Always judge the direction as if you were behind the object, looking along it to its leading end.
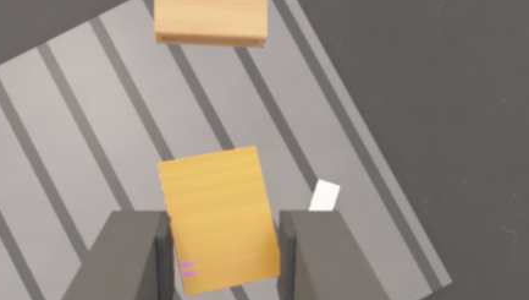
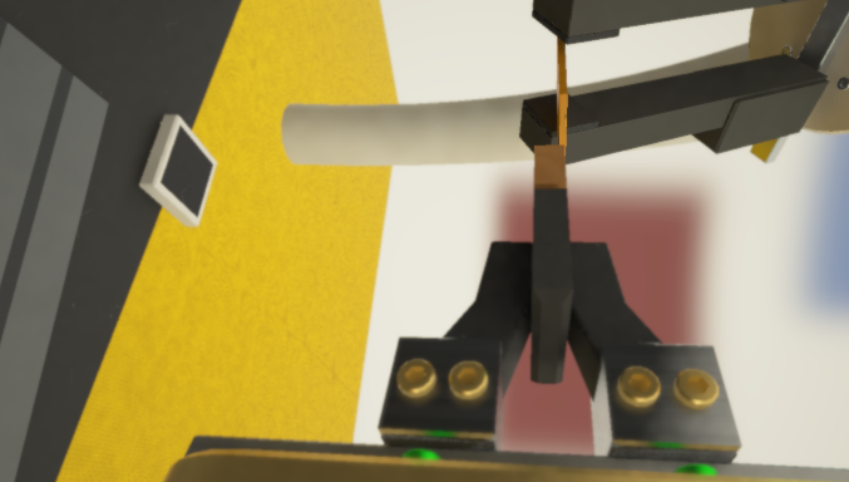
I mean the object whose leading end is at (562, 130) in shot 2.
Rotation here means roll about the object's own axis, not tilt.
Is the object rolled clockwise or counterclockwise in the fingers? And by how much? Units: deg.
clockwise, 8.4°
